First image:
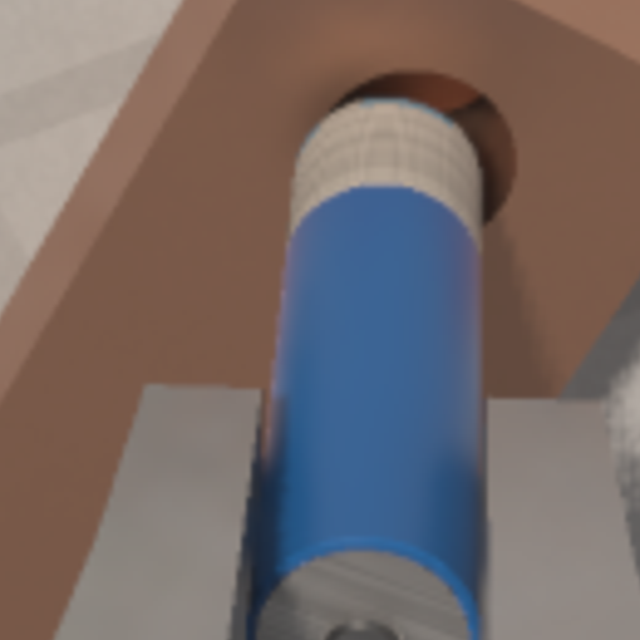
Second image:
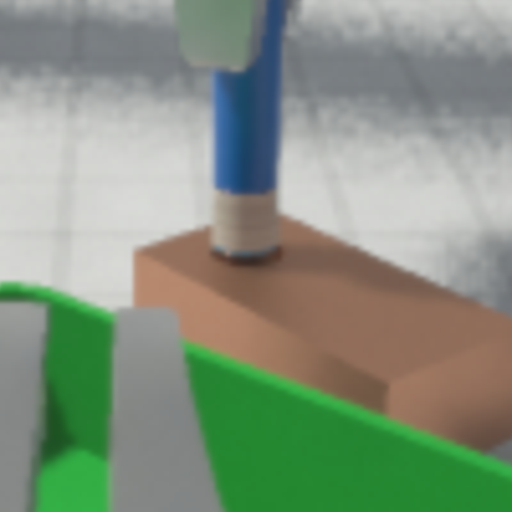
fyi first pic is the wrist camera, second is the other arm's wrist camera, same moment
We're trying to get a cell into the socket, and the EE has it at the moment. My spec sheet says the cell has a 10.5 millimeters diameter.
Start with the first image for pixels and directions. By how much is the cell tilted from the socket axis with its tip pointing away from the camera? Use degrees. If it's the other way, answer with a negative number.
1
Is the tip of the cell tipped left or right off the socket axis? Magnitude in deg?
0°
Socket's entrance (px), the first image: (415, 161)
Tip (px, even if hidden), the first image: (387, 177)
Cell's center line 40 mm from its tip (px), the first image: (365, 588)
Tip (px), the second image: (244, 244)
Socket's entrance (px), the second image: (247, 251)
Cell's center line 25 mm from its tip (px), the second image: (246, 93)
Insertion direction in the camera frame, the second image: [0.00, 0.94, 0.33]
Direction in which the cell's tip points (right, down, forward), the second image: [0.01, 0.95, 0.32]
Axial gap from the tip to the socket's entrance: 2 mm
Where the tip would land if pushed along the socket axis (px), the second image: (244, 255)
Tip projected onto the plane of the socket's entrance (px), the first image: (388, 162)
